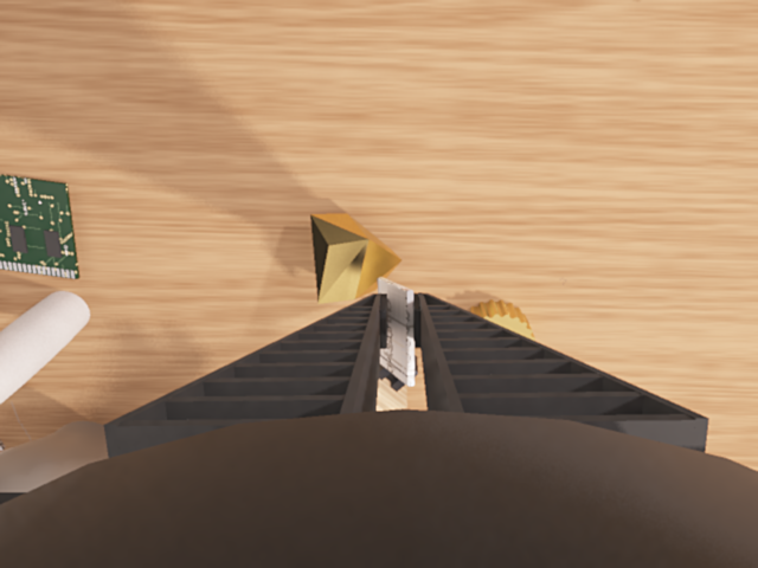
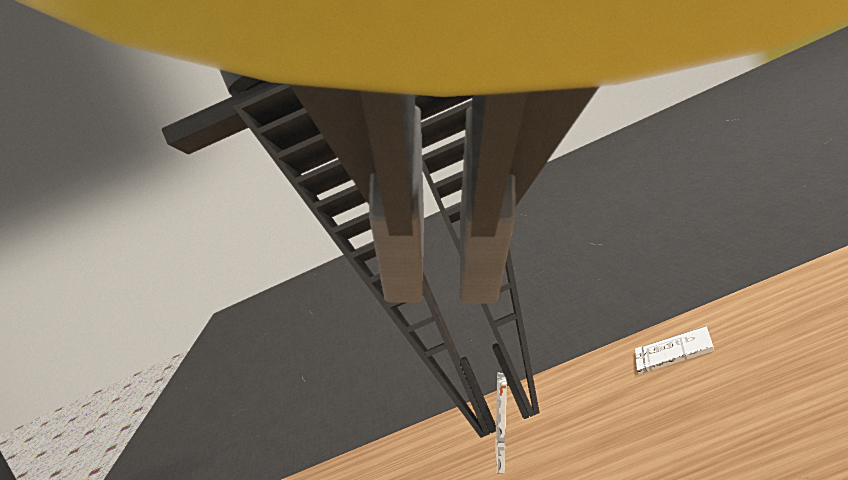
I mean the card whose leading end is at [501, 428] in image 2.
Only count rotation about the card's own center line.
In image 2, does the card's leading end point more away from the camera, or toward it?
Toward
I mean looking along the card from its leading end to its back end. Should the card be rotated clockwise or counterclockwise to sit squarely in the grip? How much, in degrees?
25 degrees counterclockwise
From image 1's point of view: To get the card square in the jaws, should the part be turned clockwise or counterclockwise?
Clockwise
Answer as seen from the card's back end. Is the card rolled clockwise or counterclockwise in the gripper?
Counterclockwise
